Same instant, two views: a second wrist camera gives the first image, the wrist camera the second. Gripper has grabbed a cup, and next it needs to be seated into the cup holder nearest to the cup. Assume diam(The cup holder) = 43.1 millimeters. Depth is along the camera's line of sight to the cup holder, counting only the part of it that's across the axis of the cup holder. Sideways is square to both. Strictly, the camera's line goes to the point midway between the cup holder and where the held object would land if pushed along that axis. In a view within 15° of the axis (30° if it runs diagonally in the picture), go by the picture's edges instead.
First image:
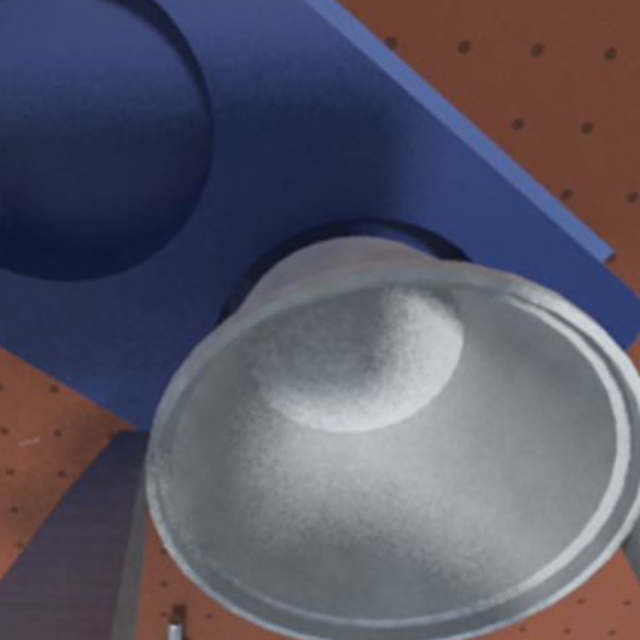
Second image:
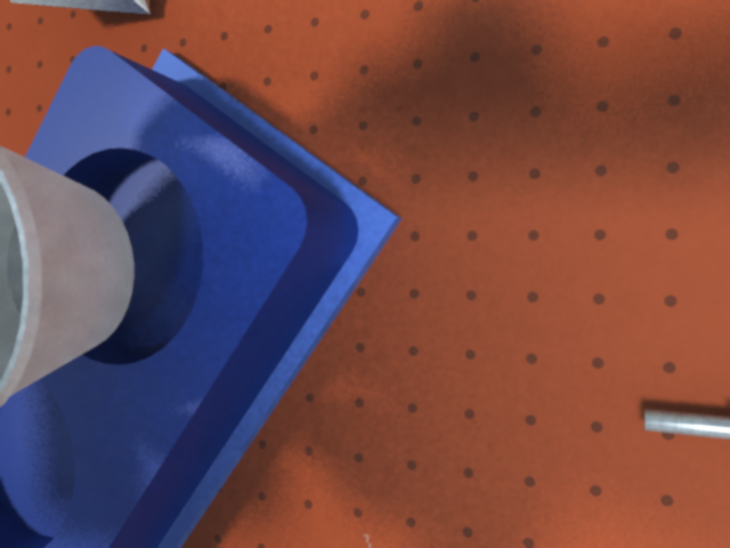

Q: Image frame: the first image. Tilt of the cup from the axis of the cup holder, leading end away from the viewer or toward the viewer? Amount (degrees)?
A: 1° away
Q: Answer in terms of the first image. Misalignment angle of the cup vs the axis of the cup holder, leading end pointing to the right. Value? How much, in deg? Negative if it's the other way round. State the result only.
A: +2
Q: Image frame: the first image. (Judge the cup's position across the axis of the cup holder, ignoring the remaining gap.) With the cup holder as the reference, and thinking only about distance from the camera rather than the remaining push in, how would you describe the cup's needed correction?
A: Further from the camera
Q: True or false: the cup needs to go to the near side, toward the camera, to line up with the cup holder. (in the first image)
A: False
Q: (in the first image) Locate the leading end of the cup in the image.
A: (350, 342)
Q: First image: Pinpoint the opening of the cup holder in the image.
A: (353, 350)
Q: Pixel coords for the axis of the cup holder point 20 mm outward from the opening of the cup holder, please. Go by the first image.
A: (383, 436)
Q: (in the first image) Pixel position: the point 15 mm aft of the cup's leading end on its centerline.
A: (368, 408)
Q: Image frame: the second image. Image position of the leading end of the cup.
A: (67, 268)
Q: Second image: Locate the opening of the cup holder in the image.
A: (113, 256)
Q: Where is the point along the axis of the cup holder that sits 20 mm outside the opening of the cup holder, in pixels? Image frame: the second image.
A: (22, 253)
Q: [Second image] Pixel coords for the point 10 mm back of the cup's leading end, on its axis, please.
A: (20, 269)
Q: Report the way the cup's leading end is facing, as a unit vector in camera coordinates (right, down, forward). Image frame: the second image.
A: [0.36, -0.04, 0.93]
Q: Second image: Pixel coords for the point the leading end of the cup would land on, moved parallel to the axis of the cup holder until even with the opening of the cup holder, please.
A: (93, 268)
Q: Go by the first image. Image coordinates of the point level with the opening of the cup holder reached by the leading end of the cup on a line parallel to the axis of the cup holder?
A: (342, 320)
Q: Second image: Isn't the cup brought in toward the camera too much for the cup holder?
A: No
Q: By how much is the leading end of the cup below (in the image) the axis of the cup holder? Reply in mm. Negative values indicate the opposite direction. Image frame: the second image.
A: +2
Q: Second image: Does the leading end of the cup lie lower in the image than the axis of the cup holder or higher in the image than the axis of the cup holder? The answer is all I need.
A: lower
